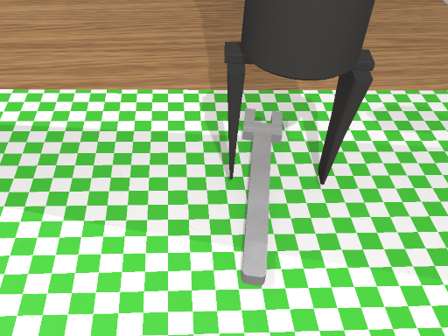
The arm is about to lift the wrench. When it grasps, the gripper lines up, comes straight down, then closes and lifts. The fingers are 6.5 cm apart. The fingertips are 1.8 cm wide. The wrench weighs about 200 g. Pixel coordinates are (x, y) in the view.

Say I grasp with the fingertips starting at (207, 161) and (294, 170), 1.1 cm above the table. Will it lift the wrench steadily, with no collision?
No
